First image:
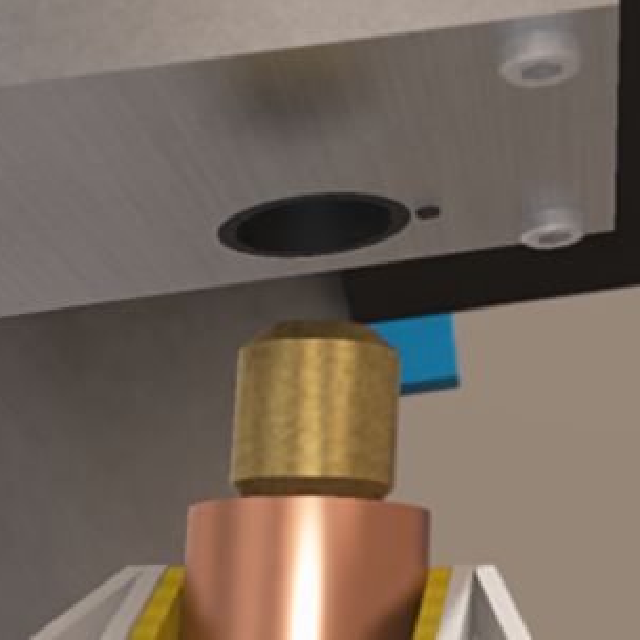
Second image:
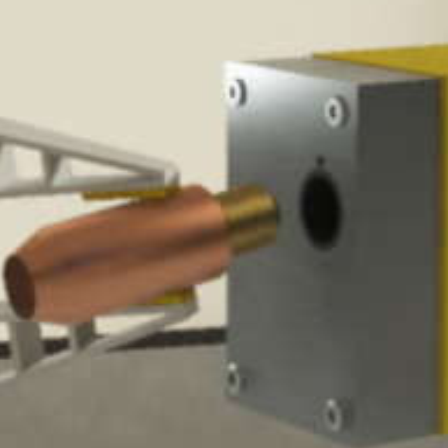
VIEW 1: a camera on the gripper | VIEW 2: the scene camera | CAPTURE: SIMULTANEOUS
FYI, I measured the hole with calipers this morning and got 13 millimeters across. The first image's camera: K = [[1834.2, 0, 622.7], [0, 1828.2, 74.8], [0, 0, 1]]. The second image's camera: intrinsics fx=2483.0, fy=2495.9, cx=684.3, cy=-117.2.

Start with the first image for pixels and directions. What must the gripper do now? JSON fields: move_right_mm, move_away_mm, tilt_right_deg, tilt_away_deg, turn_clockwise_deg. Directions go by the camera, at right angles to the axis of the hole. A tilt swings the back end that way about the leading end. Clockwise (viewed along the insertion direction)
{"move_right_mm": 0.2, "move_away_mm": 3.1, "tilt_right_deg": 8, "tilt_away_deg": -3, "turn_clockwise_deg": 0}
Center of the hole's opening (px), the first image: (315, 226)
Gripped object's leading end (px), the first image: (321, 331)
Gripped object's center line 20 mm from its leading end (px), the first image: (306, 593)
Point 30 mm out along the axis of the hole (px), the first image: (349, 595)
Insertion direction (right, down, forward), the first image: [-0.15, -0.91, 0.38]
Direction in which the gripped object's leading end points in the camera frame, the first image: [0.00, -0.94, 0.35]
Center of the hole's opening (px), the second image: (320, 209)
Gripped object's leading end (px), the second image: (267, 212)
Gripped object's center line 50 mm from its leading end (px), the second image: (28, 284)
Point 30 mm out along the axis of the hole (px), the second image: (180, 226)
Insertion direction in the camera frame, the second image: [0.76, -0.02, 0.64]
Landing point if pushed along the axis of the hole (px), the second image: (312, 207)
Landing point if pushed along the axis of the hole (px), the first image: (311, 214)
